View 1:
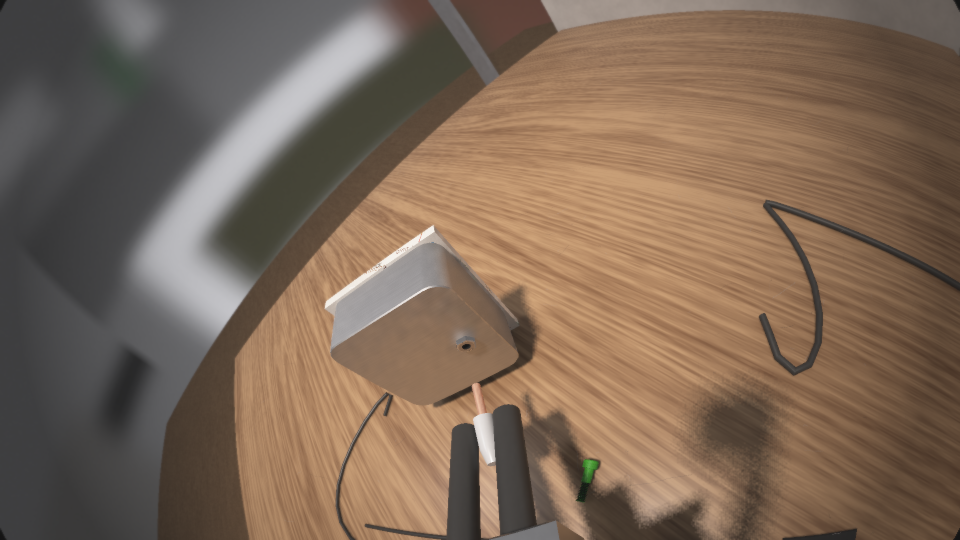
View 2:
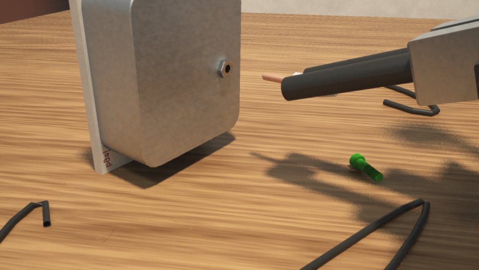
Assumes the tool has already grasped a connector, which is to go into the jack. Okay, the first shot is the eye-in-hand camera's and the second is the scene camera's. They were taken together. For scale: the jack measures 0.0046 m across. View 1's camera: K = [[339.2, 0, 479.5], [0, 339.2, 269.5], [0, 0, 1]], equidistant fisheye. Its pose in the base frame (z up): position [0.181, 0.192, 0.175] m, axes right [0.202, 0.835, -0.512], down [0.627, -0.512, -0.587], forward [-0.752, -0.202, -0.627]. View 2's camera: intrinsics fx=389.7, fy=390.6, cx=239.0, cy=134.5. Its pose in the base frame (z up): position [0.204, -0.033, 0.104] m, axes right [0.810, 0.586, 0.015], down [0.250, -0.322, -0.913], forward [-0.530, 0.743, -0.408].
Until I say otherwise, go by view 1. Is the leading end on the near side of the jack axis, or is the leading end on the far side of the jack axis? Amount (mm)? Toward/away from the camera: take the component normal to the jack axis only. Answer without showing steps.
0 mm
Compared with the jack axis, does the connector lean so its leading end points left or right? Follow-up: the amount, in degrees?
Right, 0.2 degrees
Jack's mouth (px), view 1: [466, 346]
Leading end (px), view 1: [475, 384]
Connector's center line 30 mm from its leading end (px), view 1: [489, 442]
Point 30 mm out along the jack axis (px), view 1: [478, 397]
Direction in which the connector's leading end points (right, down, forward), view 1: [-0.20, -0.62, 0.76]
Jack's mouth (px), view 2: [227, 68]
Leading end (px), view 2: [263, 75]
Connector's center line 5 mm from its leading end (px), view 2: [271, 77]
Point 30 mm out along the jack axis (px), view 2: [275, 78]
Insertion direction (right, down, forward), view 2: [-0.81, -0.25, 0.53]
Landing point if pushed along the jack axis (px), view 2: [228, 68]
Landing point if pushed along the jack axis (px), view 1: [466, 346]
